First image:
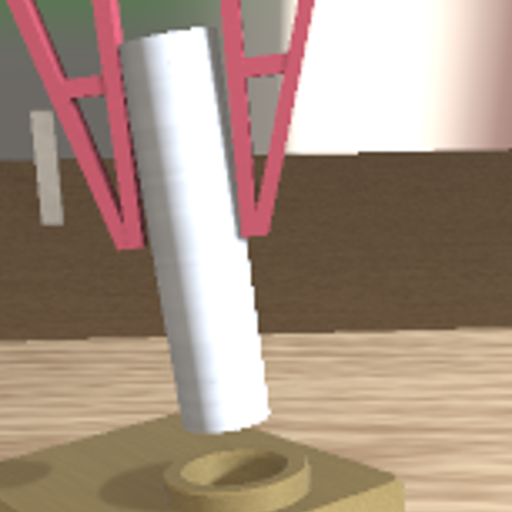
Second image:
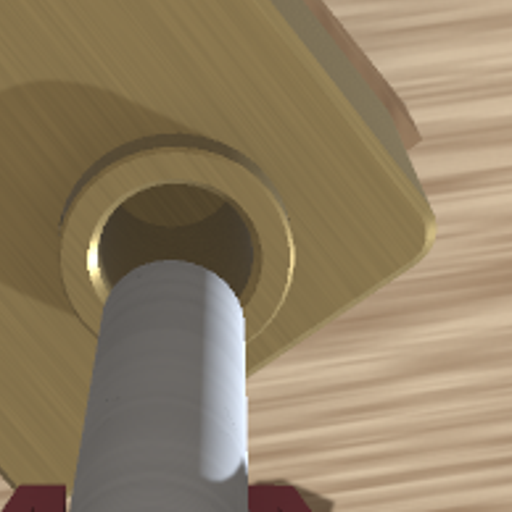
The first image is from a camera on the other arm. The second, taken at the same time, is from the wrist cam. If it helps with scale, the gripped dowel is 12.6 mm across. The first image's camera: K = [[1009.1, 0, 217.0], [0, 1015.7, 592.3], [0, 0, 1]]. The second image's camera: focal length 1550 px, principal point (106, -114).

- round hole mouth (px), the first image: (234, 467)
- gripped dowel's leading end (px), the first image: (225, 419)
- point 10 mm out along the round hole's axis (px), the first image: (227, 401)
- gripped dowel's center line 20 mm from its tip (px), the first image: (203, 275)
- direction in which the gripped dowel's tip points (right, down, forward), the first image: [0.15, 0.90, 0.42]
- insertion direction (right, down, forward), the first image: [0.10, 0.90, 0.43]
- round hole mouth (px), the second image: (175, 259)
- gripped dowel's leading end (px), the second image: (172, 326)
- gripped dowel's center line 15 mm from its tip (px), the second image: (166, 417)
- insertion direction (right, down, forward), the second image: [0.03, -0.21, 0.98]
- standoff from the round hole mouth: 8 mm
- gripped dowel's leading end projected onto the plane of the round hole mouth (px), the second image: (171, 284)
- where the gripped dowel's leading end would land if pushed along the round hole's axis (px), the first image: (231, 472)
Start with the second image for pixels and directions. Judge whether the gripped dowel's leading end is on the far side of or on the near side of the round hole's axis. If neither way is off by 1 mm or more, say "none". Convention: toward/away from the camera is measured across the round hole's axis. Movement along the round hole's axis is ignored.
far side
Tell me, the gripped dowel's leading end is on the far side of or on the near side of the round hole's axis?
far side
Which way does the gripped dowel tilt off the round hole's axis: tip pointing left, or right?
right
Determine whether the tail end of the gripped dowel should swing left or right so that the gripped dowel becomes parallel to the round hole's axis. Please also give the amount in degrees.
3° right
